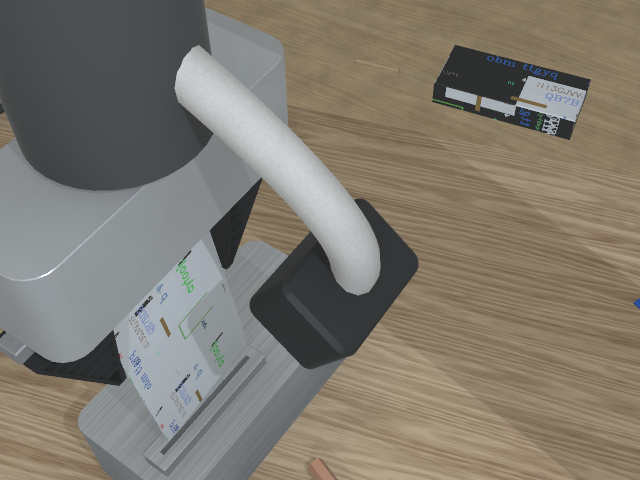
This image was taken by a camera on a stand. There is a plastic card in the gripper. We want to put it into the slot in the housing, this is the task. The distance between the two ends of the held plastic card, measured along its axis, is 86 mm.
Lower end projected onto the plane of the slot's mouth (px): (209, 393)
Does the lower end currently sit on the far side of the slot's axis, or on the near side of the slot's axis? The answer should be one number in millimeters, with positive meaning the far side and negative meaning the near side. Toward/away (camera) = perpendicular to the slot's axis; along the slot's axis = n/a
+4
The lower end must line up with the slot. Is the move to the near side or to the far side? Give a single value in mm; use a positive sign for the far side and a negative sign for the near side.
-4
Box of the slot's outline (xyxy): [159, 354, 249, 454]
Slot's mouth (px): (206, 402)
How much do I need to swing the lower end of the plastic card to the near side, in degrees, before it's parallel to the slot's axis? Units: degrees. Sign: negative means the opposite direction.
0
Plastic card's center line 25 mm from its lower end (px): (195, 362)
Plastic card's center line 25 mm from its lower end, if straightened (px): (200, 360)
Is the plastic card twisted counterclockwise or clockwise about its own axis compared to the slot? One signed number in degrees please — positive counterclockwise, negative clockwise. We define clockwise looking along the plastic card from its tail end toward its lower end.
+2
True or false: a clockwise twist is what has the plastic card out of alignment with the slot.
False
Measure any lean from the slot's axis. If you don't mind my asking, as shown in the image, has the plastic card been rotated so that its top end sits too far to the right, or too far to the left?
Its top end sits 4° too far to the left.
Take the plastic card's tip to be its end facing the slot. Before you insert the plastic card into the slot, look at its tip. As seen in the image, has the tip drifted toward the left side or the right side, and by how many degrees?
The right side, 4 degrees
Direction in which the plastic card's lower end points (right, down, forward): [0.10, 0.58, 0.81]
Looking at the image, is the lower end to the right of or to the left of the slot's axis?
Right
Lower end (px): (208, 390)
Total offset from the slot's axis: 4 mm
